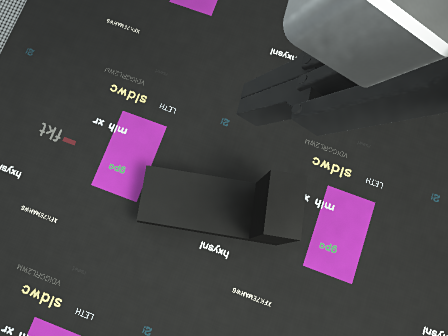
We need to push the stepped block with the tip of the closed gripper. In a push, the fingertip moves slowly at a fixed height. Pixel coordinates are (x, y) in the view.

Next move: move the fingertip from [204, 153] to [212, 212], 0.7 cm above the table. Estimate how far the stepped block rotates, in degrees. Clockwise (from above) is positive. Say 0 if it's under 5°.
-25

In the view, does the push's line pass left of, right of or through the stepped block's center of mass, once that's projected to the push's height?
Left of it

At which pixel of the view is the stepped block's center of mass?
[236, 206]
